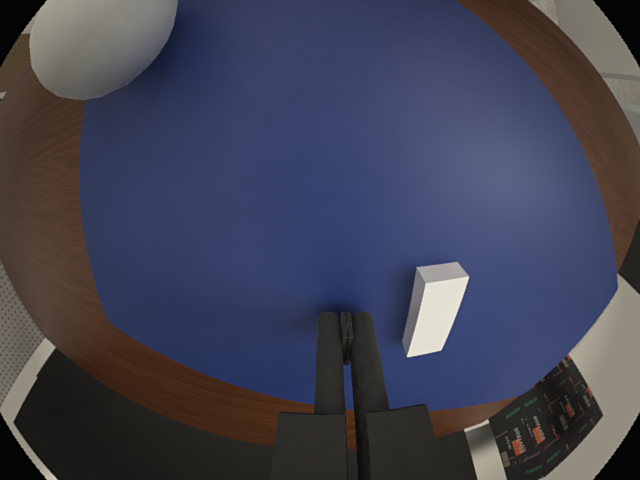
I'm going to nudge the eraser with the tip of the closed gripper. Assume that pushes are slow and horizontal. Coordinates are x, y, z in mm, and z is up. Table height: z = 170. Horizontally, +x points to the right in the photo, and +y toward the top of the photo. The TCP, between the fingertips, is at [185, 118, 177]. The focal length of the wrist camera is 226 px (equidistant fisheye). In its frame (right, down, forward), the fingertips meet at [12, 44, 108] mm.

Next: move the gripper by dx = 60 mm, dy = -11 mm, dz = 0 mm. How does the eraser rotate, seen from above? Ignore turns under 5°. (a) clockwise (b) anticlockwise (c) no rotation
b
